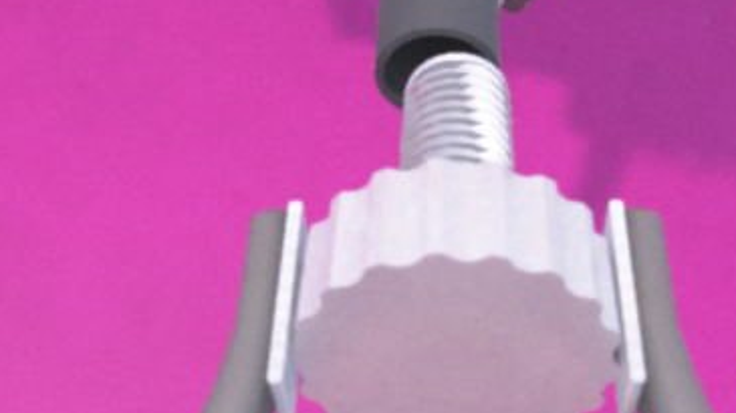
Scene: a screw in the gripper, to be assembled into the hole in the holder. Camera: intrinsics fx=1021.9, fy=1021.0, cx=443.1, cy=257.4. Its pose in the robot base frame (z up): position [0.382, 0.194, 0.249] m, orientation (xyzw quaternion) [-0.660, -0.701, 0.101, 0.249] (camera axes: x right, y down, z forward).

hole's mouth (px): [437, 75]
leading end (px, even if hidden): [457, 93]
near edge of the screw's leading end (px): [457, 53]
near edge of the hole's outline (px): [437, 35]
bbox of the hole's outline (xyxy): [383, 35, 490, 113]
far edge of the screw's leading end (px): [456, 131]
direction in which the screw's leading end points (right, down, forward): [0.01, -0.73, 0.69]
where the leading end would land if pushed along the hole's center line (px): [457, 76]

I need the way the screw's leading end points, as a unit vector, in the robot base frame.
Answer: [-0.97, 0.06, -0.24]

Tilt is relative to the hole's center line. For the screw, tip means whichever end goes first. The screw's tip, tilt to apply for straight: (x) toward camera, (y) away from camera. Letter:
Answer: x

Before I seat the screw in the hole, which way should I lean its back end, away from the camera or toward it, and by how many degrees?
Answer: Away from the camera, by 8 degrees.

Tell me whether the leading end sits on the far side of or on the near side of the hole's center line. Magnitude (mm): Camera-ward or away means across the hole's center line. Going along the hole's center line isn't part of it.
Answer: 0.2 mm to the far side

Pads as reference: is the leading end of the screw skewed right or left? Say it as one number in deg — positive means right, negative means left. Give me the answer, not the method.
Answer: 0

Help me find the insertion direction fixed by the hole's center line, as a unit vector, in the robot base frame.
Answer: [-0.99, 0.03, -0.11]

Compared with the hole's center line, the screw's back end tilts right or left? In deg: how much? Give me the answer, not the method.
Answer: 0 degrees
